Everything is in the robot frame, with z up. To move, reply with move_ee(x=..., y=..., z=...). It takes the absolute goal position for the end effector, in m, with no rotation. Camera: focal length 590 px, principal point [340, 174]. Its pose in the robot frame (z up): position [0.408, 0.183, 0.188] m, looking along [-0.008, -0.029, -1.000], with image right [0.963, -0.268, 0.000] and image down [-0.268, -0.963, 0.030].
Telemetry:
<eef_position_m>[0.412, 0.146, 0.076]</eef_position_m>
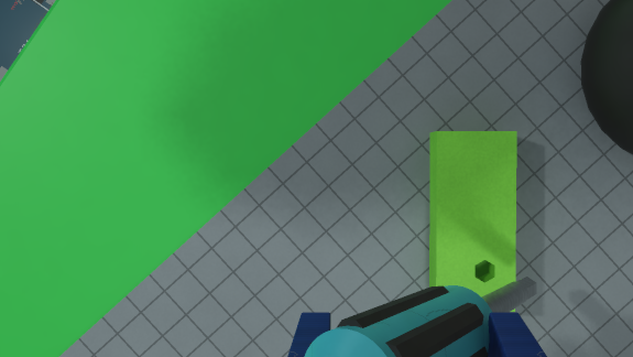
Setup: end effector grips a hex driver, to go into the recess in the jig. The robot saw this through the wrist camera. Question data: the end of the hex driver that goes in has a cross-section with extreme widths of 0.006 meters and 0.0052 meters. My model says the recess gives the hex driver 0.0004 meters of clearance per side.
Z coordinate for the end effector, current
0.076 m
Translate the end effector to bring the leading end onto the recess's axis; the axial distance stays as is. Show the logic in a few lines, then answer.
Now at [0.412, 0.146, 0.076]
Move by [-0.008, 0.004, 0.000]
x: 0.412 - 0.008 = 0.404
y: 0.146 + 0.004 = 0.150
z: 0.076 + 0.000 = 0.076
=> move_ee(x=0.404, y=0.150, z=0.076)
